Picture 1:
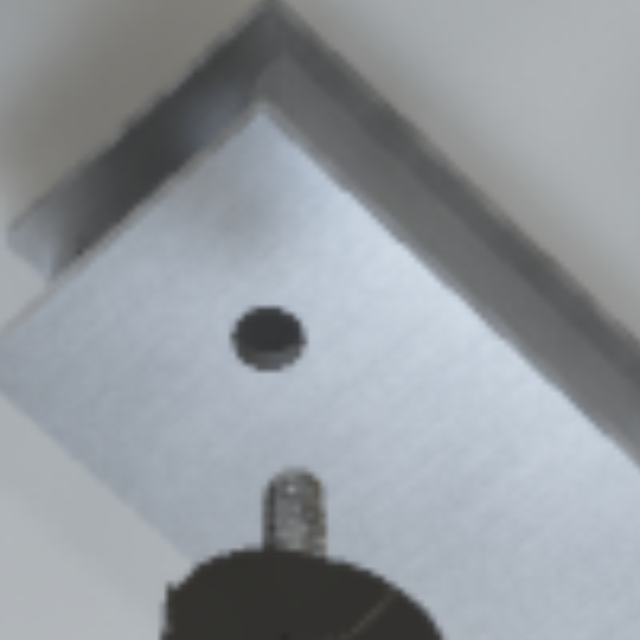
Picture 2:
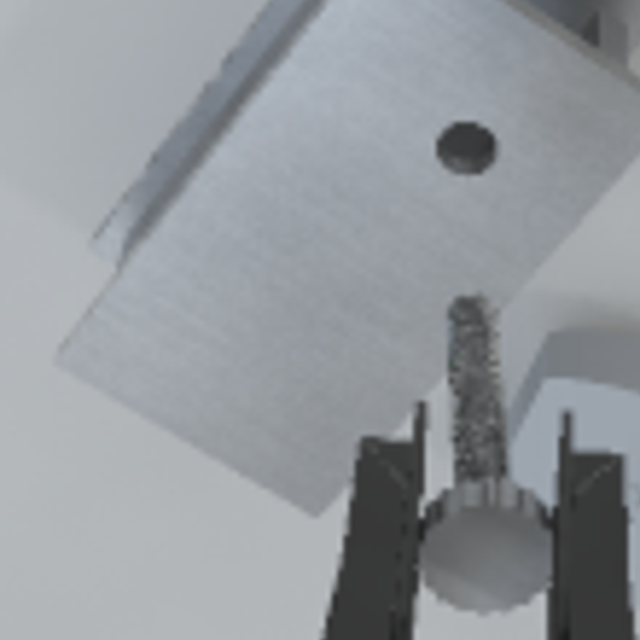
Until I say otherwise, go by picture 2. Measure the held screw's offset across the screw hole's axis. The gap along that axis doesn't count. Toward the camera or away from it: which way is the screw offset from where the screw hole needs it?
Away
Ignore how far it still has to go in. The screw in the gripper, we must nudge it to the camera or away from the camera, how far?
To the camera, 2 mm.
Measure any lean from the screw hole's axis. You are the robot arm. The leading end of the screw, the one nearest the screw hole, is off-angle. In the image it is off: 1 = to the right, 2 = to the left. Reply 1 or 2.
2
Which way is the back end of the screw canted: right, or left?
It's canted right.
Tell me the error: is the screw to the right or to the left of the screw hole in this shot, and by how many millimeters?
To the right, 2 millimeters
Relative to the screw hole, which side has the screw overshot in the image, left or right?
Right
